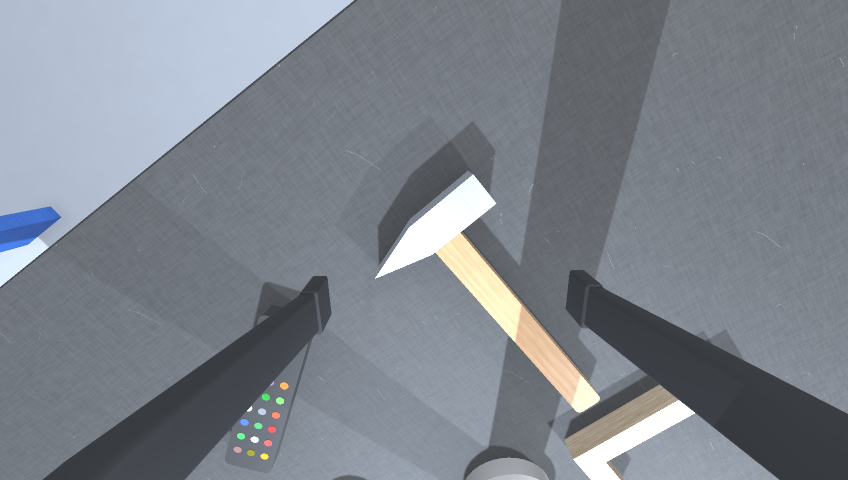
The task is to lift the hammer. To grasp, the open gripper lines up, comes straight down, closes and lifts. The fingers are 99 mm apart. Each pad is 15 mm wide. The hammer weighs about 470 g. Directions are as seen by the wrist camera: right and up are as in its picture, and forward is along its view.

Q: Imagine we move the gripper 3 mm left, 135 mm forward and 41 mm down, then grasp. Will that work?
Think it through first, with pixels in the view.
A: Open fingertips: [371, 319] and [493, 316]
Their height above the table: 10 mm
Way in: a finger hits the hammer at [497, 312].
Answer: No.
